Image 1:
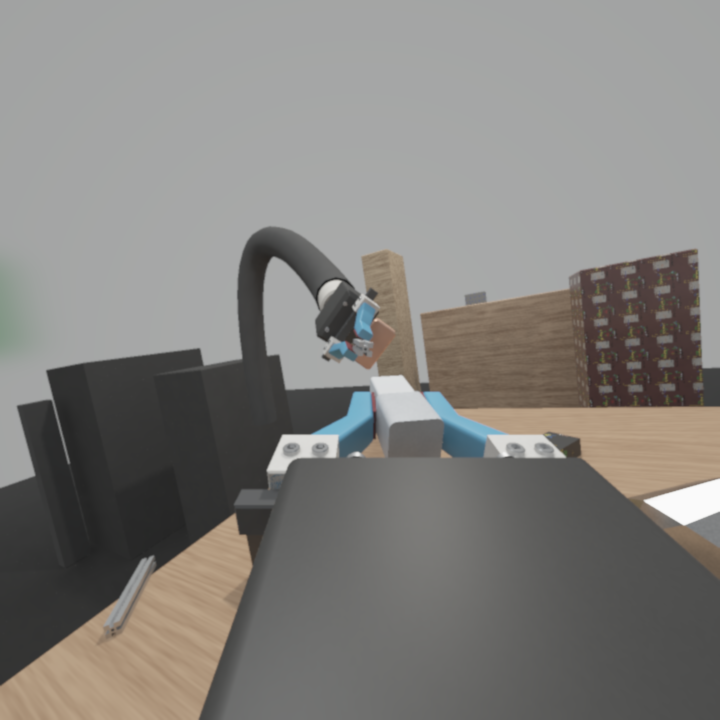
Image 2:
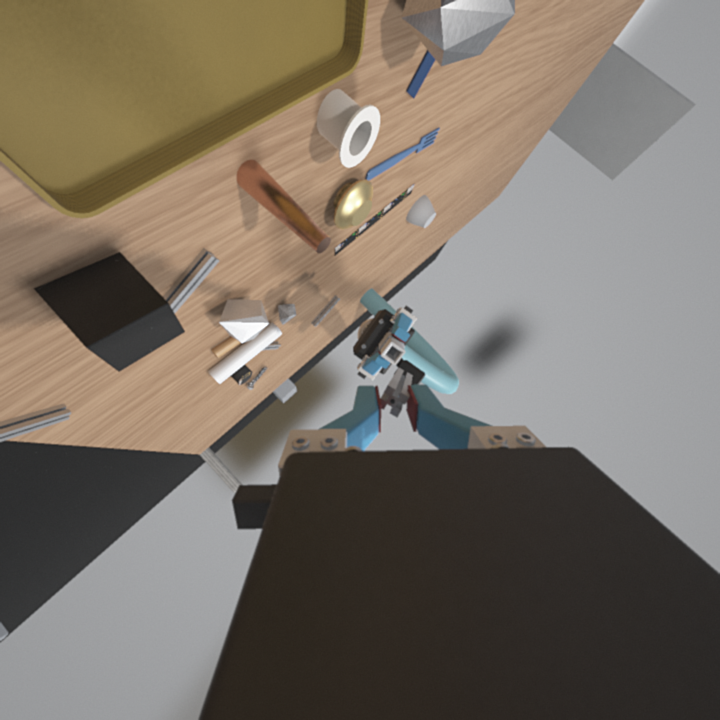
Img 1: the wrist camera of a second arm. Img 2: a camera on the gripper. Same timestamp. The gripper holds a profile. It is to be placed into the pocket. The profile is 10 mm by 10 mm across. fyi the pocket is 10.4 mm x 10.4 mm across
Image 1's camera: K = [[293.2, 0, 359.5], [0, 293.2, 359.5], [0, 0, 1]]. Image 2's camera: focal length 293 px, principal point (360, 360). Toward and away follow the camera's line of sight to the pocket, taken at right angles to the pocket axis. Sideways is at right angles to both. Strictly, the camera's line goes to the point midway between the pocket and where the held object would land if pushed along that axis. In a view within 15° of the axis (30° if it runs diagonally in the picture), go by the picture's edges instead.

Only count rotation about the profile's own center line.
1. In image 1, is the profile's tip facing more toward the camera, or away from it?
toward

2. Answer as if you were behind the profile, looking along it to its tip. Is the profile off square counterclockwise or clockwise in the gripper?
clockwise

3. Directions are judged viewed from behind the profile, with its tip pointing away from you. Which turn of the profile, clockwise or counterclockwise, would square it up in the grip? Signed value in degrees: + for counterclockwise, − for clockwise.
29

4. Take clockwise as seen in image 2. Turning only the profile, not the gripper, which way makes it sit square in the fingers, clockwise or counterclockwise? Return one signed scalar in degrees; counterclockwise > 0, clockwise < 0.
29
